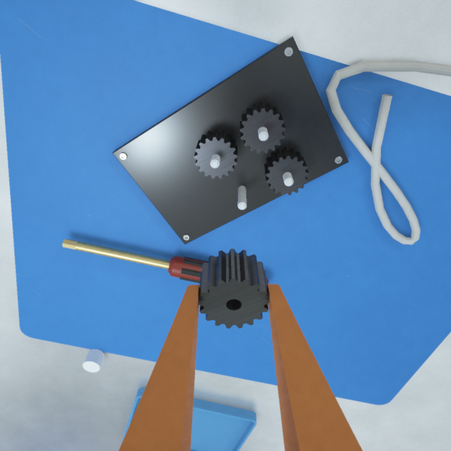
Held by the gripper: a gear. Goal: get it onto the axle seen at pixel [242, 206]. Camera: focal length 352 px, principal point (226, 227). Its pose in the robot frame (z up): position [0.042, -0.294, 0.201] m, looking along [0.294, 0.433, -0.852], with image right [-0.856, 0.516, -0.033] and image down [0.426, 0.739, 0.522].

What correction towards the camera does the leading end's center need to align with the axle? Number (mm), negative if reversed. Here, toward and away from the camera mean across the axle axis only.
-11.8

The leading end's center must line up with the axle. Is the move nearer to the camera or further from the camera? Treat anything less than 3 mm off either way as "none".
Further

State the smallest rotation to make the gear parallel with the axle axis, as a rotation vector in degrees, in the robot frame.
[3, 1, 0]

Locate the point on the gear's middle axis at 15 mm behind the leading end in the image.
(233, 300)

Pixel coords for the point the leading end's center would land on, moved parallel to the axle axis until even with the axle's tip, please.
(235, 189)

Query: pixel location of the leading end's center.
(232, 274)

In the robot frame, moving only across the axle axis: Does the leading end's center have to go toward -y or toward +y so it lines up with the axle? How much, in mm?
+y, 12.3 mm

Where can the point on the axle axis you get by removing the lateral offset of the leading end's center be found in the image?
(243, 295)

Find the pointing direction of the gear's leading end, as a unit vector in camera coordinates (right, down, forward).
[-0.01, -0.56, 0.83]

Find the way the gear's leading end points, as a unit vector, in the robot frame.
[0.01, -0.06, -1.00]

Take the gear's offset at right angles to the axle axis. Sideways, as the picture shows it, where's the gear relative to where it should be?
Too far left

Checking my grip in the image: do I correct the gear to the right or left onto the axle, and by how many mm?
Right, 4.4 mm

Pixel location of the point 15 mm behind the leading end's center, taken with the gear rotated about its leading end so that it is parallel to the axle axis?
(232, 299)
